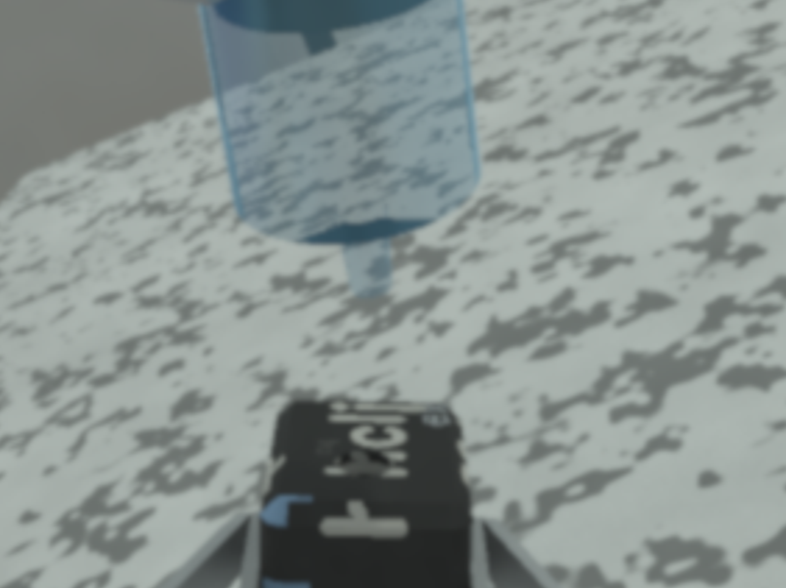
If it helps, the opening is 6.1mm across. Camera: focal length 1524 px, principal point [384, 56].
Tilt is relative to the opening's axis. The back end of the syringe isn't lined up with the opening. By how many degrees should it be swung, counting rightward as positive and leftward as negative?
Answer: +8°

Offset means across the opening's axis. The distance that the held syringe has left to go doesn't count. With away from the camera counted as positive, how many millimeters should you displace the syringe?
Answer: 7.8 mm

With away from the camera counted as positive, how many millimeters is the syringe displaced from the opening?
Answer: -7.8 mm

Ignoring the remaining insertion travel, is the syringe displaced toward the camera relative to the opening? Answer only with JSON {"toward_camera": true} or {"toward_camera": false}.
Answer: {"toward_camera": true}

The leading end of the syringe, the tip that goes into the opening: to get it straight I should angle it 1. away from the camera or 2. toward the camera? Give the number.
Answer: 2

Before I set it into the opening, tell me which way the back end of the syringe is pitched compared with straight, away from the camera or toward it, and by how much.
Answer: Toward the camera by 13°

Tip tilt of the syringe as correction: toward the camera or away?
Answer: As correction, the tip should be tilted 13° toward the camera.
